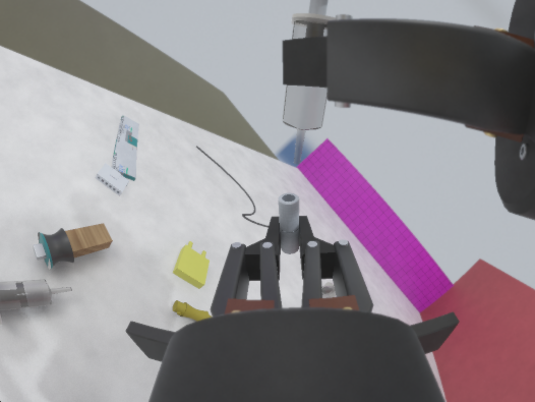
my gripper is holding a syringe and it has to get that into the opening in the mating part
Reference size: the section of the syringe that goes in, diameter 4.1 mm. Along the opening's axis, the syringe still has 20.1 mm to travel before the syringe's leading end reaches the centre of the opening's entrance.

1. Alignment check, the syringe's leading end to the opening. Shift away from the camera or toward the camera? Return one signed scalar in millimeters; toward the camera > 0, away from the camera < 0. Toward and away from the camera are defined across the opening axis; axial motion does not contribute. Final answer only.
1.4
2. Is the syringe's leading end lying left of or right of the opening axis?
right
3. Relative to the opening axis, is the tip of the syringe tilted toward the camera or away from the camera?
away
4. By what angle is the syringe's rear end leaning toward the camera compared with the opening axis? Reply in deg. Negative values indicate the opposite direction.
4
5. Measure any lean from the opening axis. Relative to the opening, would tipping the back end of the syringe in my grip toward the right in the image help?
No
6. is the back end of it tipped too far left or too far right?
right
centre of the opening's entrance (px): (288, 198)
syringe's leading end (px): (296, 162)
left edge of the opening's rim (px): (281, 198)
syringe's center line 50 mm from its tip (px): (310, 62)
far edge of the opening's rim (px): (288, 194)
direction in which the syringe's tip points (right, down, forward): [-0.12, 0.87, 0.48]
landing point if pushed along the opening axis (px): (297, 196)
